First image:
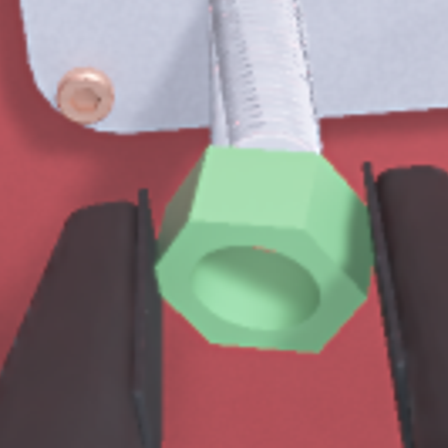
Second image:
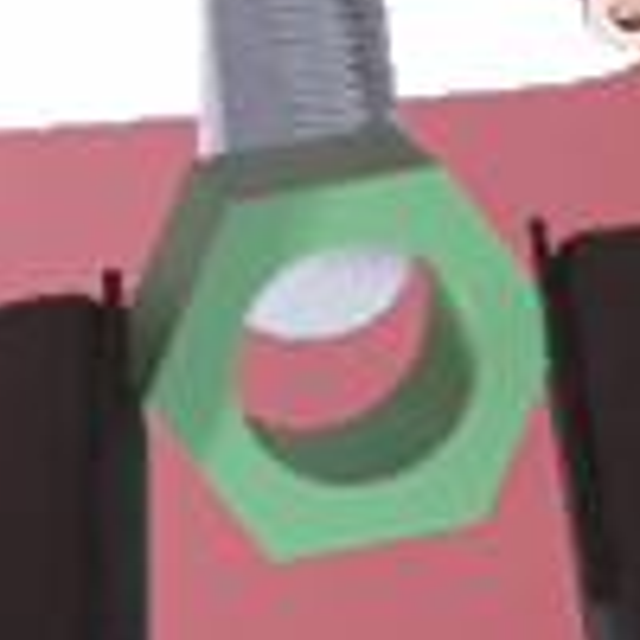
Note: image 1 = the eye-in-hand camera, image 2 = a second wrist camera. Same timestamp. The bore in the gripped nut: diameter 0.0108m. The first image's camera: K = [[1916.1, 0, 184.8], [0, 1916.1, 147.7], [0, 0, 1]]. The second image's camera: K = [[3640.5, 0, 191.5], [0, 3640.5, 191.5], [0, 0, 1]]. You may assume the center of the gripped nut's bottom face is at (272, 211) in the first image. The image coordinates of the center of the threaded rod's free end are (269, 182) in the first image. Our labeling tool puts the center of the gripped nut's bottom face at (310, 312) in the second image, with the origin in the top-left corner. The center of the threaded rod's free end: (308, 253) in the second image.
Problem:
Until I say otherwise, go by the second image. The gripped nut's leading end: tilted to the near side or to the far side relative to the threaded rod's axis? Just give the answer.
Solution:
far side

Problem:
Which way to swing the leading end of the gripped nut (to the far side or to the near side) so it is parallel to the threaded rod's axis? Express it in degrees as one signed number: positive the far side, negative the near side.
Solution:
-17
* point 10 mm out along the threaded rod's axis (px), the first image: (274, 244)
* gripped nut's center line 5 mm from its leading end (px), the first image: (262, 256)
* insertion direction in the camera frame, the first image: [0.00, -0.50, 0.86]
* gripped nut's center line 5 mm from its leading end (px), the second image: (337, 342)
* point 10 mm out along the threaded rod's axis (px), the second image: (316, 376)
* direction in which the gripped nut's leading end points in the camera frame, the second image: [-0.21, -0.23, 0.95]
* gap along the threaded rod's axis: 4.8 mm
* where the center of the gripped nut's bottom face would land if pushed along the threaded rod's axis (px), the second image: (306, 254)
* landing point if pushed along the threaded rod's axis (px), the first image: (270, 181)
